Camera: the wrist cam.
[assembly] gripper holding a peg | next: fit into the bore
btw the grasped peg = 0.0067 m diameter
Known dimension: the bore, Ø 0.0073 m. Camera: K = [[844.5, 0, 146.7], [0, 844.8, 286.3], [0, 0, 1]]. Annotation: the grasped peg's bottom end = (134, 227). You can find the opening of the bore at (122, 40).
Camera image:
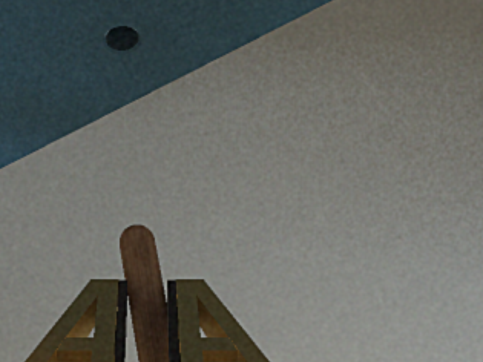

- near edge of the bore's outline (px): (121, 28)
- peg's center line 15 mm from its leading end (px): (147, 298)
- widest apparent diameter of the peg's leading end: 16 px
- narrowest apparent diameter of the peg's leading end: 8 px
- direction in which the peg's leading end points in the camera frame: [-0.16, -0.88, 0.44]
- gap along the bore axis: 47.7 mm
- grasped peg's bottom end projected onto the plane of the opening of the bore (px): (120, 38)
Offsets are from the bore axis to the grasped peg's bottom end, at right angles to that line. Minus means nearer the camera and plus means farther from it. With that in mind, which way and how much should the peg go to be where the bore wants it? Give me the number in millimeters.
+0.8 mm
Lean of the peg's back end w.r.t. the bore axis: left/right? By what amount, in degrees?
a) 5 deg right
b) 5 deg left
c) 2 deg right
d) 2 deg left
a
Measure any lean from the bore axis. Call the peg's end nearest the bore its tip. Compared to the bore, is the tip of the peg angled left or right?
Left.
